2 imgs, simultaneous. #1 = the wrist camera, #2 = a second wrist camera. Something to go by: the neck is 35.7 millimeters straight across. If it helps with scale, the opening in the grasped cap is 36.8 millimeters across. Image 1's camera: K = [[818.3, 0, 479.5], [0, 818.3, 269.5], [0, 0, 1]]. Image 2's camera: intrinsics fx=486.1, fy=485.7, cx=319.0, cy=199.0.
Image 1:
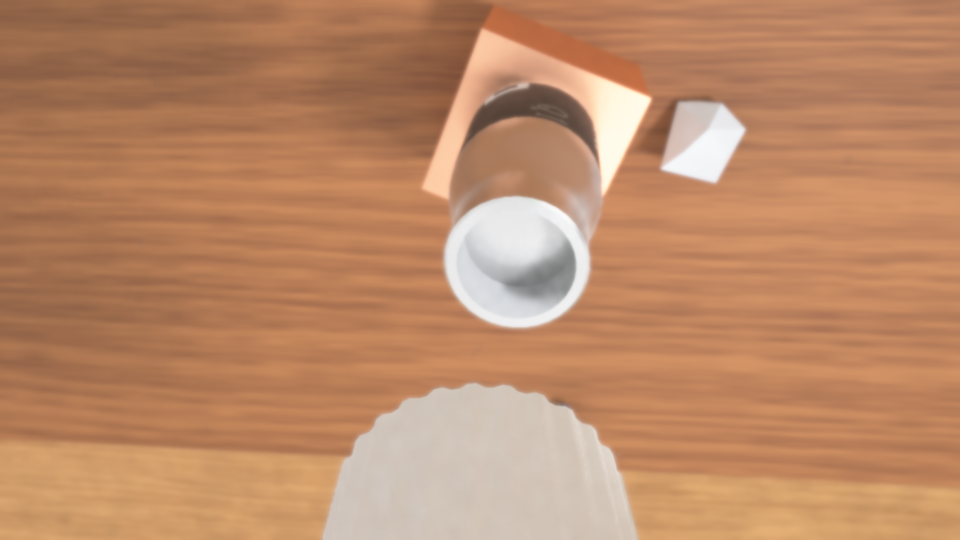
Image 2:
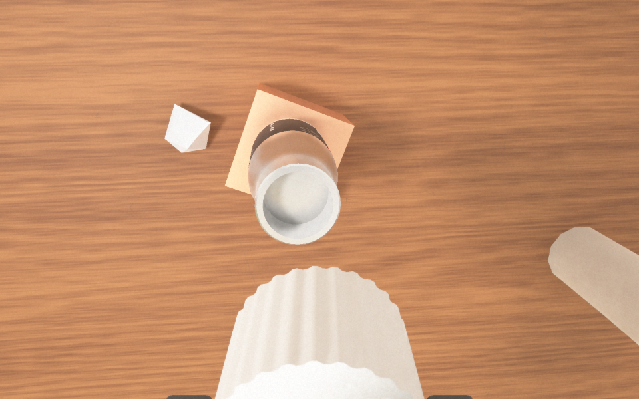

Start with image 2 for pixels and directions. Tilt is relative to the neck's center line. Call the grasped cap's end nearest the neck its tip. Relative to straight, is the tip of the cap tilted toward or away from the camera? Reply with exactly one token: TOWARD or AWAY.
TOWARD
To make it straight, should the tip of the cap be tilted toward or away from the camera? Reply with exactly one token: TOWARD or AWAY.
AWAY
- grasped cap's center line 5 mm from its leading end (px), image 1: [480, 533]
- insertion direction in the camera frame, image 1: [0.10, -0.44, 0.89]
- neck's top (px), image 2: [298, 205]
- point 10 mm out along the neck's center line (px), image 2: [299, 213]
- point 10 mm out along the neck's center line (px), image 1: [513, 285]
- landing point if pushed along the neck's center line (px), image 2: [298, 216]
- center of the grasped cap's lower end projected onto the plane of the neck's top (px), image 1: [516, 248]
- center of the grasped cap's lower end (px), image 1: [480, 510]
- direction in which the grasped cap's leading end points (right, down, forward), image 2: [0.00, -0.37, 0.93]
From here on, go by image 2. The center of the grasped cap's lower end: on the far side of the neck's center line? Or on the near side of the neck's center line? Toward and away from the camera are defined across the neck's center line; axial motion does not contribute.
far side
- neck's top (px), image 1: [516, 266]
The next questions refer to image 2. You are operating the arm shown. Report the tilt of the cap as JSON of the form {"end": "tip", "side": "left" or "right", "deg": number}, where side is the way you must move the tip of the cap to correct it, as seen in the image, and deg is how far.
{"end": "tip", "side": "left", "deg": 6}
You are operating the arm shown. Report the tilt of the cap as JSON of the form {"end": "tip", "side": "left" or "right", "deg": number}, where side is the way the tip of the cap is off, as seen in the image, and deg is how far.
{"end": "tip", "side": "right", "deg": 6}
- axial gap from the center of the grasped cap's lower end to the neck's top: 8.97 cm
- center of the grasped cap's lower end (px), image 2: [319, 341]
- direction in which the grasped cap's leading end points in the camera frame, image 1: [0.00, -0.37, 0.93]
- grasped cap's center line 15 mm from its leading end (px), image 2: [319, 386]
